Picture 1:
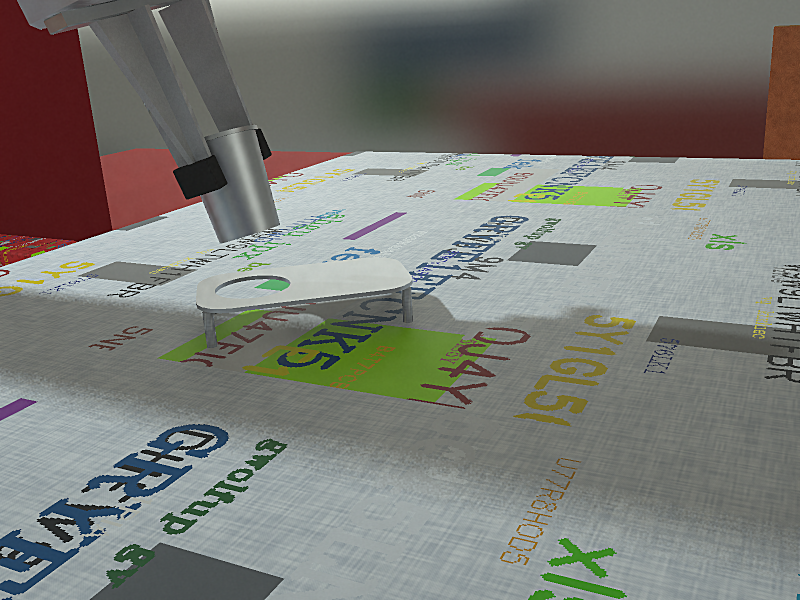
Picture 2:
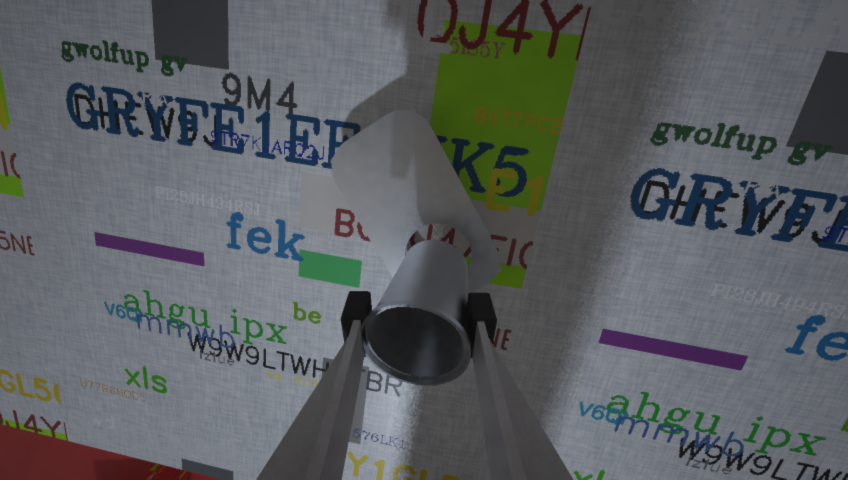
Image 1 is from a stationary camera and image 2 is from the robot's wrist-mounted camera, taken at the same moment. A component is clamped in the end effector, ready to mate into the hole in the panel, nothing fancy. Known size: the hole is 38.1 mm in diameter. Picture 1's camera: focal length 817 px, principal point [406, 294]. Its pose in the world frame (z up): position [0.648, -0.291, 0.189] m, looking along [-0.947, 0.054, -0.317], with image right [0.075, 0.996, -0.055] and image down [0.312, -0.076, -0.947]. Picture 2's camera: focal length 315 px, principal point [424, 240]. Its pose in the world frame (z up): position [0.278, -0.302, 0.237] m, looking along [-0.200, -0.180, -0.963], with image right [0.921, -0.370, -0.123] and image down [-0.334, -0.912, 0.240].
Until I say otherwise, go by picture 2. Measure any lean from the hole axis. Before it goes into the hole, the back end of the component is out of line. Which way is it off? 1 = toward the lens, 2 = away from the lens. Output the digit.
2
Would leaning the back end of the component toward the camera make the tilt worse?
No
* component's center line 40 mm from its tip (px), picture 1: [223, 155]
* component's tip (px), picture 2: [435, 267]
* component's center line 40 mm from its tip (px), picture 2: [418, 328]
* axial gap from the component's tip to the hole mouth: 27.9 mm
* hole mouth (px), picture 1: [252, 286]
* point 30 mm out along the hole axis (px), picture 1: [245, 229]
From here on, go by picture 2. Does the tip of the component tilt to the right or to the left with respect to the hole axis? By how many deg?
0 degrees
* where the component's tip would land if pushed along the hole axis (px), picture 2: [439, 251]
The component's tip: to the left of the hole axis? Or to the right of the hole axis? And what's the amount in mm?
right, 0.4 mm
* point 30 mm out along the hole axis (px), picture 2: [433, 274]
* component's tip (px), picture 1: [250, 234]
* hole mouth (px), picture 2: [438, 256]
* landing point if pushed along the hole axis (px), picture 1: [256, 287]
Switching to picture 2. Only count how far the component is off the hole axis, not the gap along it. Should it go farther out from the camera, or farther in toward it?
Farther out from the camera, 2.8 mm.
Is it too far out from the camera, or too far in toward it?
Too far in toward the camera, 2.8 mm.
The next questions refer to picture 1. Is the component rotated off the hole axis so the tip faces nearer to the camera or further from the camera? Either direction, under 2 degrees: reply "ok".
nearer
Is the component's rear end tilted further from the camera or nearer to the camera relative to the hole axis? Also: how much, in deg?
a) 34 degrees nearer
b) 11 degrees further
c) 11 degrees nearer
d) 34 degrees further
b
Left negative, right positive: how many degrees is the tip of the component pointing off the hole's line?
12°
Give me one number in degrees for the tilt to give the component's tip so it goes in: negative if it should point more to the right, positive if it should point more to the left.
+12°
